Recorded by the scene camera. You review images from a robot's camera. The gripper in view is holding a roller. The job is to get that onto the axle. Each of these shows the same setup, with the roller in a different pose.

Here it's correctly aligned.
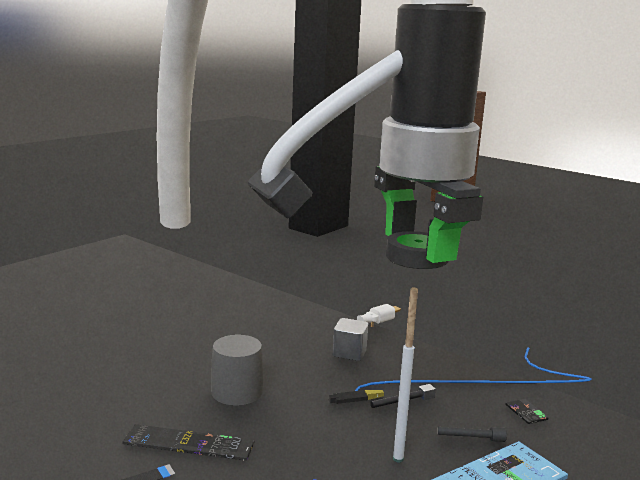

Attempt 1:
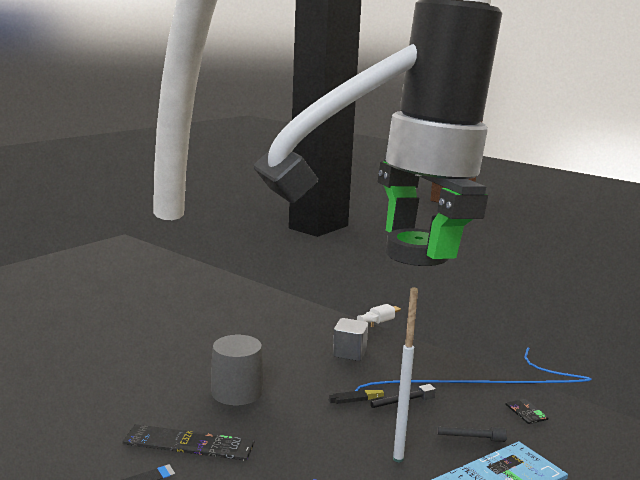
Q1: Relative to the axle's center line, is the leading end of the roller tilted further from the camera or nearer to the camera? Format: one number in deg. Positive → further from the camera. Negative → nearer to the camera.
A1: 0
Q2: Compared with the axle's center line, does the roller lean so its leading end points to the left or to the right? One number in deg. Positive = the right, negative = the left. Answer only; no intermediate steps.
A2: 0
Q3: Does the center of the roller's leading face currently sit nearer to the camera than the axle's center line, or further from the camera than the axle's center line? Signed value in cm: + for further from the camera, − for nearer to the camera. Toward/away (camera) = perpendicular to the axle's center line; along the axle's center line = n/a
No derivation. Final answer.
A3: 0.0
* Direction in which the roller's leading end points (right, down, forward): [-0.04, 0.95, 0.32]
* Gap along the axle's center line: 2.7 cm

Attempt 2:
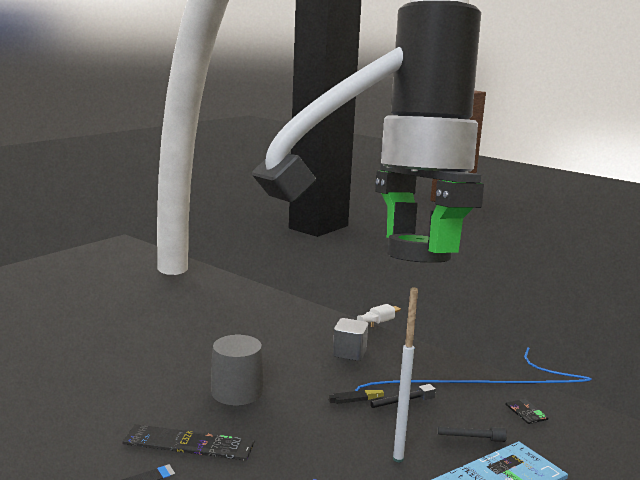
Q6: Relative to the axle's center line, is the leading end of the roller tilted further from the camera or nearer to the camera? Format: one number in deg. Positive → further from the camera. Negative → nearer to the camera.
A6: -9
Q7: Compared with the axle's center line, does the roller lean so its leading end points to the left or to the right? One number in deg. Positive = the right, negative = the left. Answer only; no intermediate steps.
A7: 1
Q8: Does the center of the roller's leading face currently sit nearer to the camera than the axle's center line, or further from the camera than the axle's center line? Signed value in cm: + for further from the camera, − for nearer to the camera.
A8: 0.0
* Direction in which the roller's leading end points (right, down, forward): [-0.06, 0.99, 0.16]
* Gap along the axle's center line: 2.6 cm

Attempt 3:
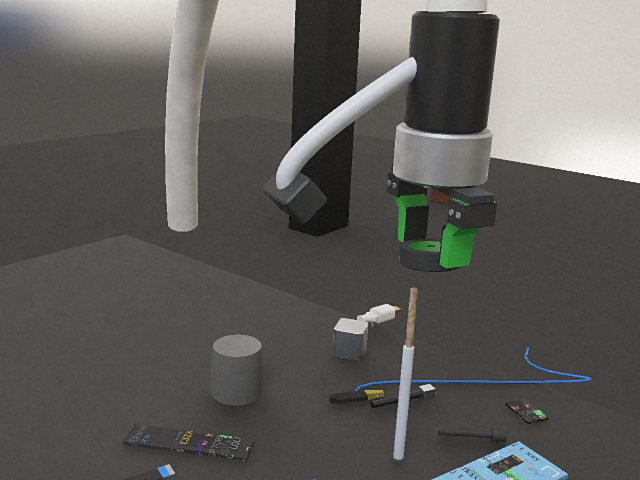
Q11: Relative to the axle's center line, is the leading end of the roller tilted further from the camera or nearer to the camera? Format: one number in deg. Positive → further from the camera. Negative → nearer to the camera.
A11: -5
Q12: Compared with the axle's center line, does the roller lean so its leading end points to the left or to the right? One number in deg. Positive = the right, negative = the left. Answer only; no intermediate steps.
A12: 3
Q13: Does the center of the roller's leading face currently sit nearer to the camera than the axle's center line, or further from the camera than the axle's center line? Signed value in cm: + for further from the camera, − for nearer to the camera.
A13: 0.2
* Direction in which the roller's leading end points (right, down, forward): [-0.01, 0.97, 0.23]
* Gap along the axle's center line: 2.1 cm

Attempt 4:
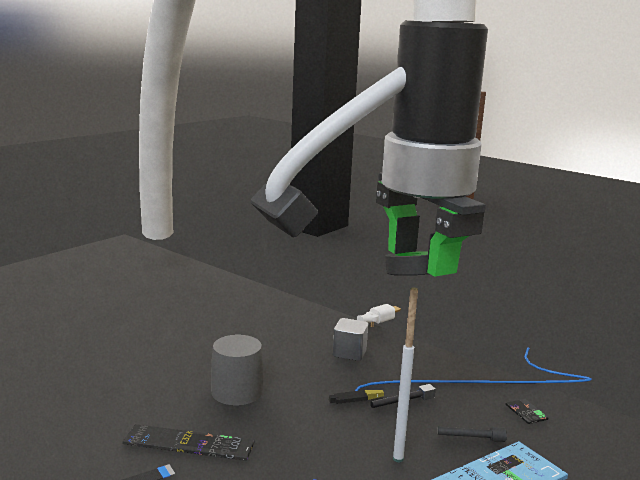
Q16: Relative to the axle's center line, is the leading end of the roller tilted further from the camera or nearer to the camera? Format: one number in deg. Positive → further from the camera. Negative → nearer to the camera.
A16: -14
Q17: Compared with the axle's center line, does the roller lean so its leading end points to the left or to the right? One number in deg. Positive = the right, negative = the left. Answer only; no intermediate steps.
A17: 9
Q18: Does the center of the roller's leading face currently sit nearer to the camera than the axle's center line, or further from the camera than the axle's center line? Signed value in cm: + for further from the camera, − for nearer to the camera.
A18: -0.2
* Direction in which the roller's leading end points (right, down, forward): [0.07, 1.00, 0.06]
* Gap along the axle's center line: 1.5 cm

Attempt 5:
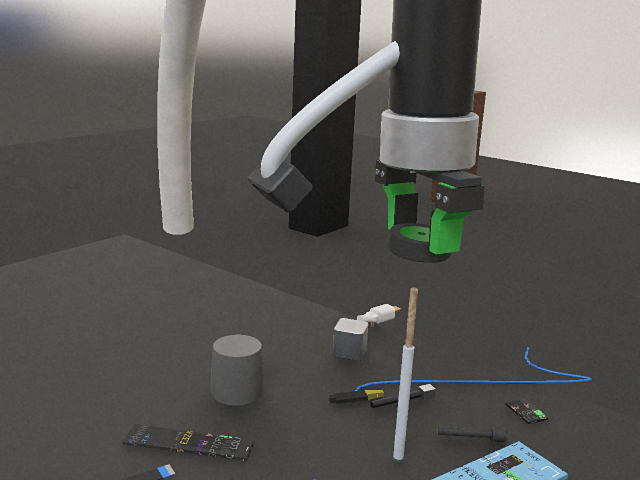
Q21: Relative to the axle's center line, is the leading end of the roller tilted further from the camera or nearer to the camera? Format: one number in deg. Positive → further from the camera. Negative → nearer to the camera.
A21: 1
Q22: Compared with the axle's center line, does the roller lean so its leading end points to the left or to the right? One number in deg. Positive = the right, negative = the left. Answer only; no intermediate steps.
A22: -3
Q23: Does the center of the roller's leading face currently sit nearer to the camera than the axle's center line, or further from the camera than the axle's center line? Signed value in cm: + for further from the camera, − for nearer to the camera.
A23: -0.1
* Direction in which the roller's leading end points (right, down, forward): [-0.10, 0.93, 0.34]
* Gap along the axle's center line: 3.1 cm

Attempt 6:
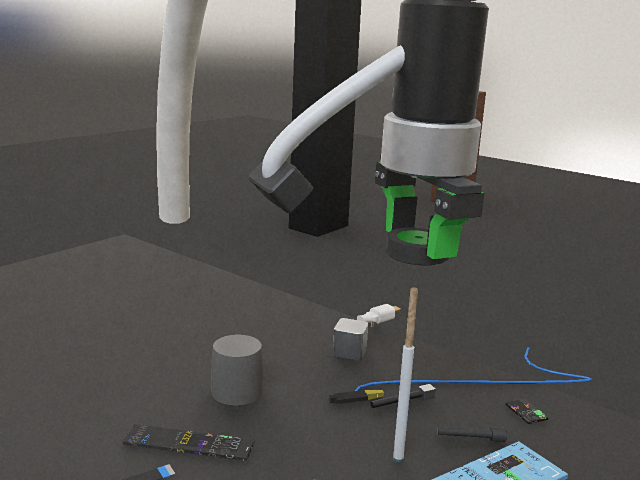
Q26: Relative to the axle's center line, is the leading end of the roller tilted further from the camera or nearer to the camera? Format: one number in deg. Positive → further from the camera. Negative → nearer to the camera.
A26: 0
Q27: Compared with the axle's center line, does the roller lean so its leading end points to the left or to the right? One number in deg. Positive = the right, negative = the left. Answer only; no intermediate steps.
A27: -1
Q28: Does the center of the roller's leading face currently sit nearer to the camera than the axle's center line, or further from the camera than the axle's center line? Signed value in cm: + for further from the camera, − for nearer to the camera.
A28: 0.0
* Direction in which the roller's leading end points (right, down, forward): [-0.05, 0.95, 0.32]
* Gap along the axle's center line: 2.8 cm

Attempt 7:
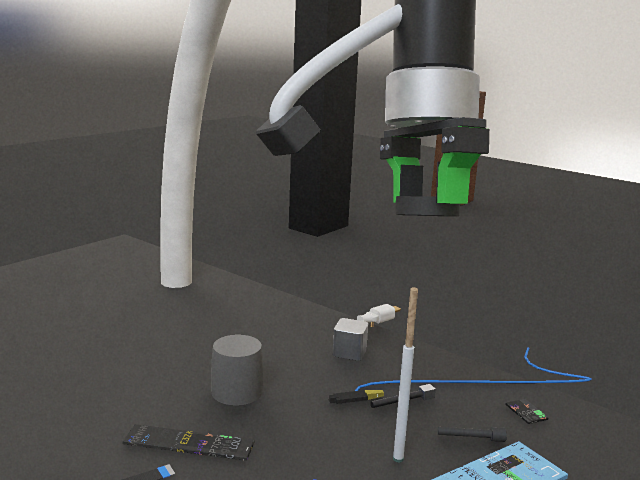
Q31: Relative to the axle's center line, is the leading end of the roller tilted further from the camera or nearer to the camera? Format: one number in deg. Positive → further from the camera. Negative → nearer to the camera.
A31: -15
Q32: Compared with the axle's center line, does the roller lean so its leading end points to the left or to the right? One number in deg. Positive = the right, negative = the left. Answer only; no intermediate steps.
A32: 4
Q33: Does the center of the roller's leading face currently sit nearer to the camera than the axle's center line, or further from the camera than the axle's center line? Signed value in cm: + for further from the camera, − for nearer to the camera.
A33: 0.2
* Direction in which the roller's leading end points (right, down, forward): [-0.02, 1.00, 0.05]
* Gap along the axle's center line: 5.8 cm
